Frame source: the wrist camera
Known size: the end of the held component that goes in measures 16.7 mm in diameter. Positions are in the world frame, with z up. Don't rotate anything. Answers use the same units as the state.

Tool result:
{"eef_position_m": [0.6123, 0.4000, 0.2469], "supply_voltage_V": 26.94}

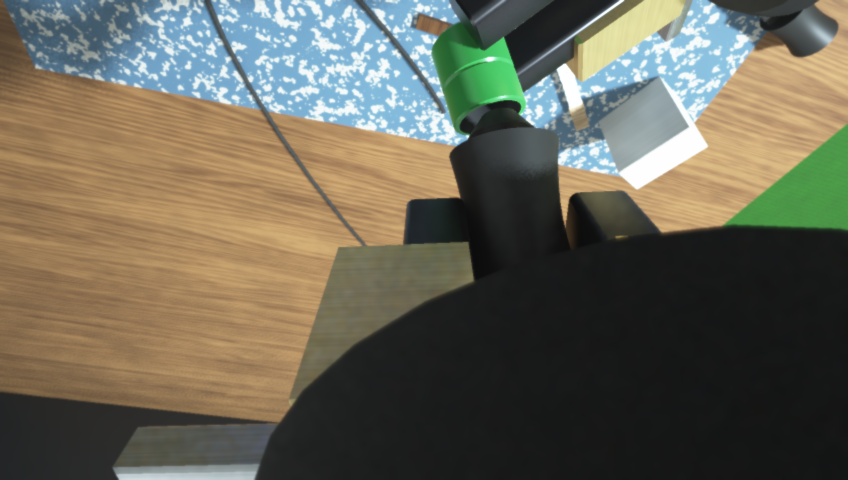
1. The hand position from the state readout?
[0.6123, 0.4000, 0.2469]
